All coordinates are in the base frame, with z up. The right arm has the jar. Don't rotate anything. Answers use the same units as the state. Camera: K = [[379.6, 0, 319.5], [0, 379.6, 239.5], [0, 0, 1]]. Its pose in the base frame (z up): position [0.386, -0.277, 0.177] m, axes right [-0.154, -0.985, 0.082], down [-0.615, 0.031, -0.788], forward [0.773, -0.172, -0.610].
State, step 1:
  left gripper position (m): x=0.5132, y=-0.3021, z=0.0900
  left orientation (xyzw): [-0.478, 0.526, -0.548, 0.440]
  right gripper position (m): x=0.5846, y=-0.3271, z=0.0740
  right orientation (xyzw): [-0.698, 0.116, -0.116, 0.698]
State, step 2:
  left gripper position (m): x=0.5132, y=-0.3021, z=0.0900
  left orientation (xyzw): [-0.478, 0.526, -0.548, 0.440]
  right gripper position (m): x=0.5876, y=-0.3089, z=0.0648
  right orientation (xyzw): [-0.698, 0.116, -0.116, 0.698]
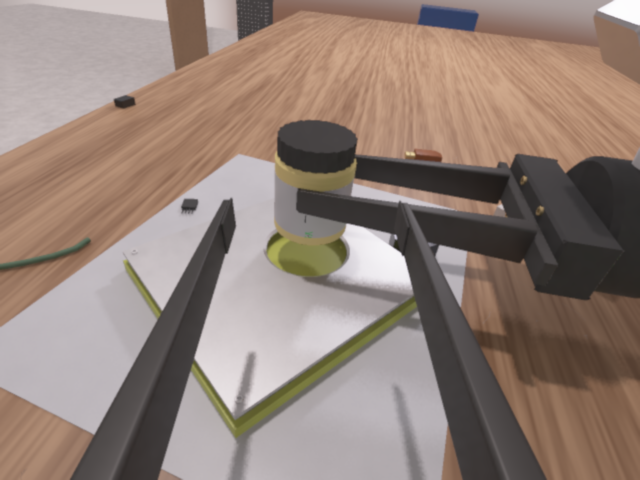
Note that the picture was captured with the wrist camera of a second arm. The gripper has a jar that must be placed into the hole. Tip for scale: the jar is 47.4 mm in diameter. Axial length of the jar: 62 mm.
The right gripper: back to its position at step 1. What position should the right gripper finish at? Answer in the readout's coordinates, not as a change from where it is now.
x=0.5846, y=-0.3271, z=0.0740
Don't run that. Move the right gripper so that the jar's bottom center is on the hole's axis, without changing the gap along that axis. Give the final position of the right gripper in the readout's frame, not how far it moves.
x=0.5834, y=-0.3072, z=0.0648
